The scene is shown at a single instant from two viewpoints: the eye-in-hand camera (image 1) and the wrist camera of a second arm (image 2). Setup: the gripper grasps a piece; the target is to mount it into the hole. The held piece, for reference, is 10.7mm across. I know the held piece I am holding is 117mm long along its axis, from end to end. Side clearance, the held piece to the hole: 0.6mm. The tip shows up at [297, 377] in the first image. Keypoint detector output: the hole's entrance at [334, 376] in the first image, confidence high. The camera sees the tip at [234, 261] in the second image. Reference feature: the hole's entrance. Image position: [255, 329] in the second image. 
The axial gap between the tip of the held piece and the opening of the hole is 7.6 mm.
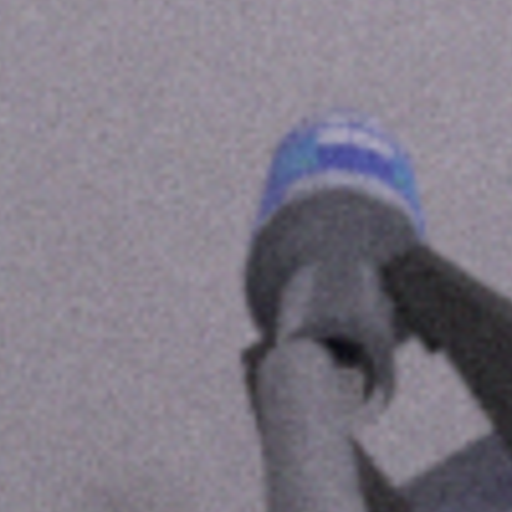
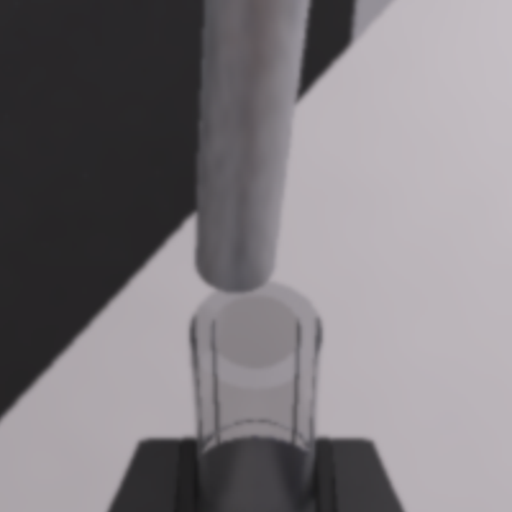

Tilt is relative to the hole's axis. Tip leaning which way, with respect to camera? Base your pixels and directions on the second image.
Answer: Away from the camera.

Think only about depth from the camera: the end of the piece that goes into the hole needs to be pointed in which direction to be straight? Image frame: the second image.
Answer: Toward the camera

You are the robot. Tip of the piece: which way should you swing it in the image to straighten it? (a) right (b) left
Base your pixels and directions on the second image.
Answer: a

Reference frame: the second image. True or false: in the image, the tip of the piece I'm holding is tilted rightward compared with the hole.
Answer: False

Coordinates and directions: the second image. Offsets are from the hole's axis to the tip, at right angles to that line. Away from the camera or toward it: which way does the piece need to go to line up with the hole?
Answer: toward

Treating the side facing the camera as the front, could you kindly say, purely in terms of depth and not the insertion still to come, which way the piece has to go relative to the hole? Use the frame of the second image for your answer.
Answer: Toward the front

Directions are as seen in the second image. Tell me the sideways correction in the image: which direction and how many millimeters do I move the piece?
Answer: Right, 2.7 mm

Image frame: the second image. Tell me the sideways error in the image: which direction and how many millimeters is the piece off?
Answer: Left, 2.7 mm

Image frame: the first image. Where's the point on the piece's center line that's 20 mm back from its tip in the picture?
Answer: [304, 434]

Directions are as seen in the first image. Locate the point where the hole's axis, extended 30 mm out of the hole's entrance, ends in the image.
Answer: [331, 464]

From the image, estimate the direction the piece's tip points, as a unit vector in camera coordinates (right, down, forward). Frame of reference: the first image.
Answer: [-0.09, -0.09, 0.99]

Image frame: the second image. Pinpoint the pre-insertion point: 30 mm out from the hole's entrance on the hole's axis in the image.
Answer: [255, 147]

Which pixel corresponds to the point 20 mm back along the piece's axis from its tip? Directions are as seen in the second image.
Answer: [244, 143]

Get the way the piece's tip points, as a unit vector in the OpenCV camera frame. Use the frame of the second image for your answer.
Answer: [-0.07, 0.83, 0.55]

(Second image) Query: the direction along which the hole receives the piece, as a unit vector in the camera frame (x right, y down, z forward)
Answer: [0.00, 0.85, 0.52]

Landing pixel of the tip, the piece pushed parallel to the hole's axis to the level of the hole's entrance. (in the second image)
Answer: [235, 301]

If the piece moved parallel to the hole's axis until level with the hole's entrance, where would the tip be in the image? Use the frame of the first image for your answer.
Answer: [299, 358]
